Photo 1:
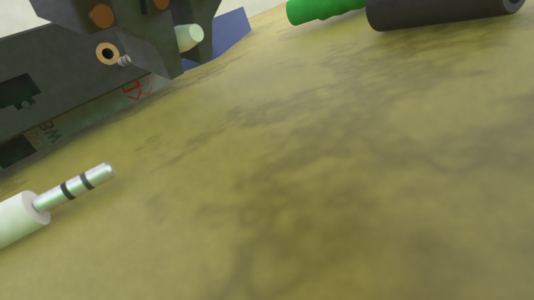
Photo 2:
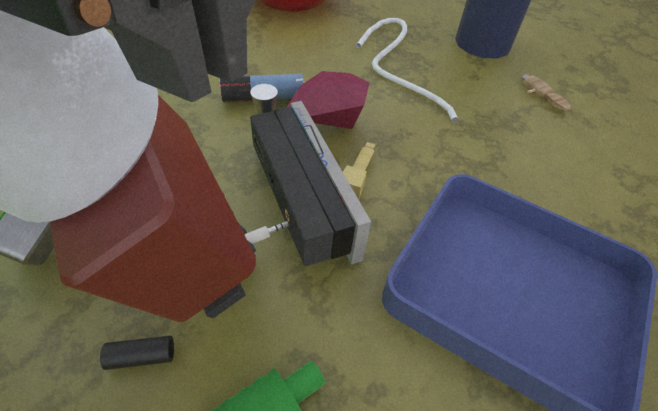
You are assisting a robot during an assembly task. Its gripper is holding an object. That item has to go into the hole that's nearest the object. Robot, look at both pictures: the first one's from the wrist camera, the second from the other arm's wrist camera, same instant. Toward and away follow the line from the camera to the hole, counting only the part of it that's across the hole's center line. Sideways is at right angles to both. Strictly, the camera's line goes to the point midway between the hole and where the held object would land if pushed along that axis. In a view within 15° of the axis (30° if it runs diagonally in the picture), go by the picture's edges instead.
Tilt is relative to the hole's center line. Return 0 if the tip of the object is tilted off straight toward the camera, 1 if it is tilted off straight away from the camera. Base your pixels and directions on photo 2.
1
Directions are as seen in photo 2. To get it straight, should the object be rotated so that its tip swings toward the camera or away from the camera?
Toward the camera
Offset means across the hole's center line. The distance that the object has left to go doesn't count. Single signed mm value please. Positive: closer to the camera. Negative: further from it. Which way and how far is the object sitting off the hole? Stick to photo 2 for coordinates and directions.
-2.0
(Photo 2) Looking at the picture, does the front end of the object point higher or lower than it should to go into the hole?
higher
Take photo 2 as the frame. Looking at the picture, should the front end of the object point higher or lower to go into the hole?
lower
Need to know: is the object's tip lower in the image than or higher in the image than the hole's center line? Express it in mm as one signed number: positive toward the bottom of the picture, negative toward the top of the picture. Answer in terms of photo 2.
4.9
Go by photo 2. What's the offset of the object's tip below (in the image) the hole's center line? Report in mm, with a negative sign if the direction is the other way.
4.9
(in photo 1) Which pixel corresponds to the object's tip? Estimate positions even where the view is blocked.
(121, 62)
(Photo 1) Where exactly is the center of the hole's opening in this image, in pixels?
(107, 53)
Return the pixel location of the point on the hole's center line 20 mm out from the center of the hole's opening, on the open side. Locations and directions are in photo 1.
(124, 45)
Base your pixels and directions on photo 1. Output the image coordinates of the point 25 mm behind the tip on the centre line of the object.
(152, 50)
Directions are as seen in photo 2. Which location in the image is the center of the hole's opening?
(287, 215)
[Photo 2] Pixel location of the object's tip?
(288, 223)
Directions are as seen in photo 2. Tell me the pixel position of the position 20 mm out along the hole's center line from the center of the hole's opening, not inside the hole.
(255, 224)
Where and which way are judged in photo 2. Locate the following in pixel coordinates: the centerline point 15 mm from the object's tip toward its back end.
(266, 232)
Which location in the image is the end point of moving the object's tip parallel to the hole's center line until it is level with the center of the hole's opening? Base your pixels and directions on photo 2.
(288, 223)
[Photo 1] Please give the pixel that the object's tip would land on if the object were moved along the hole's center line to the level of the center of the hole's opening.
(121, 62)
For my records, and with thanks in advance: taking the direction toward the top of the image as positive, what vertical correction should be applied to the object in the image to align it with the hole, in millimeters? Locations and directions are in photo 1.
+4.6 mm
